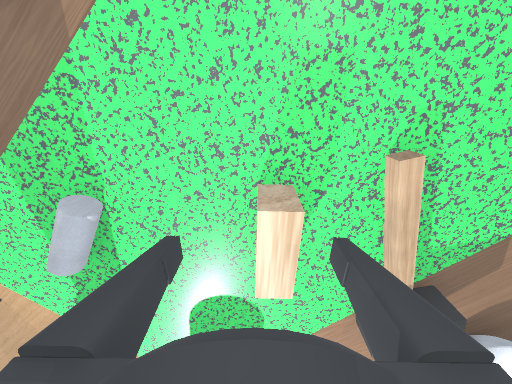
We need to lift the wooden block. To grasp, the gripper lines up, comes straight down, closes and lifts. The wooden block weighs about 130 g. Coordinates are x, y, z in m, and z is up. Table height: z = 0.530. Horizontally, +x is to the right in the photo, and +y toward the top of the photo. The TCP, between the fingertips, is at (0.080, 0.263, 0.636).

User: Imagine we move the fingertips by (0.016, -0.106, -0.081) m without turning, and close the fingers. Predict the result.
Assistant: It's held firmly, and lifts cleanly.

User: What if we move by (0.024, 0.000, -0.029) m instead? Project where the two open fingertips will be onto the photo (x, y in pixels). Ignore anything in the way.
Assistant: (230, 219) and (351, 221)

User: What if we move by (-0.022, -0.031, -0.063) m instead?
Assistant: (187, 228) and (278, 229)

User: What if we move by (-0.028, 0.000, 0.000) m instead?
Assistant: (132, 246) and (281, 248)

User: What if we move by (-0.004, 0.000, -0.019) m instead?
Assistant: (185, 227) and (315, 229)

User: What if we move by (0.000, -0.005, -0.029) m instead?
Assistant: (197, 225) and (316, 226)

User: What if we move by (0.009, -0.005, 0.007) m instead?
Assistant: (194, 262) and (349, 263)

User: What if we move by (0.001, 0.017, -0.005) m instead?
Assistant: (182, 216) and (335, 218)
